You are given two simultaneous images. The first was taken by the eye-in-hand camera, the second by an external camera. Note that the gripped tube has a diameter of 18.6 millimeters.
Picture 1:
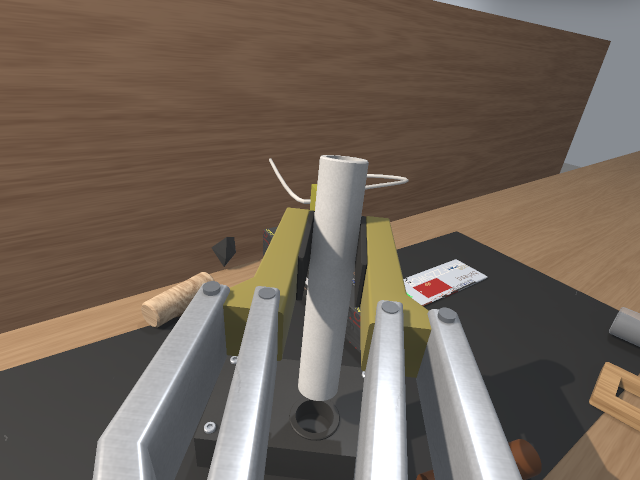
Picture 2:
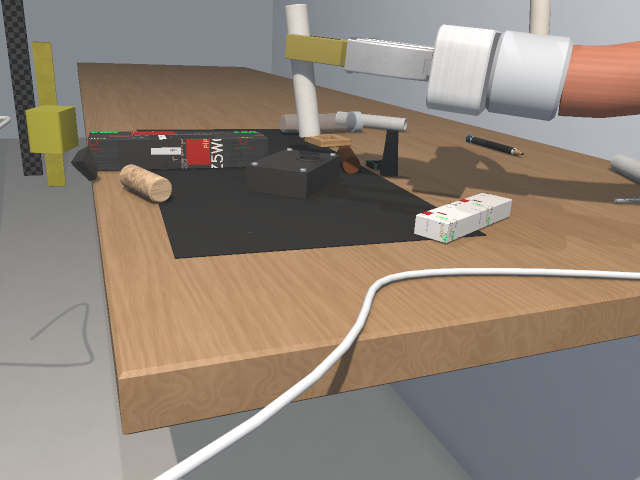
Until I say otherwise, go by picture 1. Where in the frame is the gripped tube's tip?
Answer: (317, 386)
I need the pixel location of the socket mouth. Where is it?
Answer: (314, 415)
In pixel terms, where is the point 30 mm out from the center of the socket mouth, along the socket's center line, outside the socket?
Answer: (319, 371)
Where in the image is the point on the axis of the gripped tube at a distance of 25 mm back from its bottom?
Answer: (323, 340)
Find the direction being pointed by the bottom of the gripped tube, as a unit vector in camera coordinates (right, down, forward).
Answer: [-0.10, 0.94, 0.31]
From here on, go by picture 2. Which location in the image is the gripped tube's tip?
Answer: (309, 135)
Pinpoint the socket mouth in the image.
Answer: (309, 157)
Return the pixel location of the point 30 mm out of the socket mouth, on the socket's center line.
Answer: (311, 122)
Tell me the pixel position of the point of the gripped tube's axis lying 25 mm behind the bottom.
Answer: (306, 106)
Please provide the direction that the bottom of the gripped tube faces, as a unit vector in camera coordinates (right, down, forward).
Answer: [0.11, 0.95, 0.29]
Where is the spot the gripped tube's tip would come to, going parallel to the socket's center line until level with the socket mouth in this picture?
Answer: (308, 157)
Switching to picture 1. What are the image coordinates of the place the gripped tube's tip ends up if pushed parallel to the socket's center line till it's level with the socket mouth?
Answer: (314, 414)
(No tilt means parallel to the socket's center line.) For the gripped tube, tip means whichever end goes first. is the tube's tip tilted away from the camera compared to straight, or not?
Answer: no
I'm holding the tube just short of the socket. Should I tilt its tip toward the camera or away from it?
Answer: Away from the camera.
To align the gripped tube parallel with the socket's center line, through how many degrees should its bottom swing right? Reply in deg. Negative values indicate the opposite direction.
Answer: 0
